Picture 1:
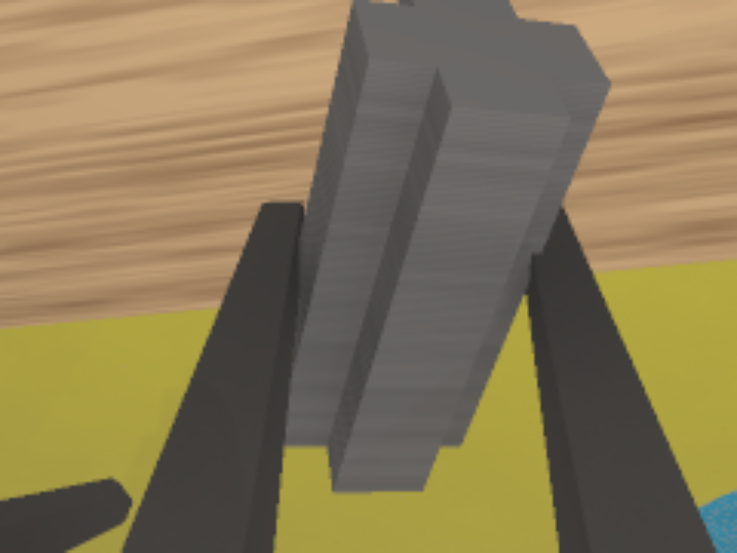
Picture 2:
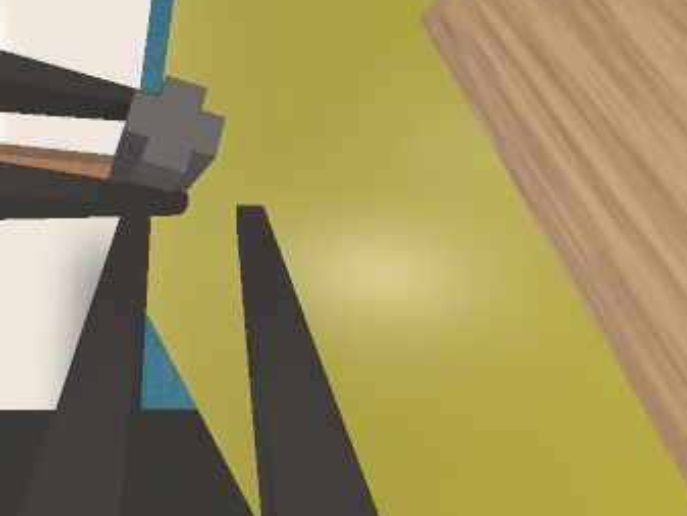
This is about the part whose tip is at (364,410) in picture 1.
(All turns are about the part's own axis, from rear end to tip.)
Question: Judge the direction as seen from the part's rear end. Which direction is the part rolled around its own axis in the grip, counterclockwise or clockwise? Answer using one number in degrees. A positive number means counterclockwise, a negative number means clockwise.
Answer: 10
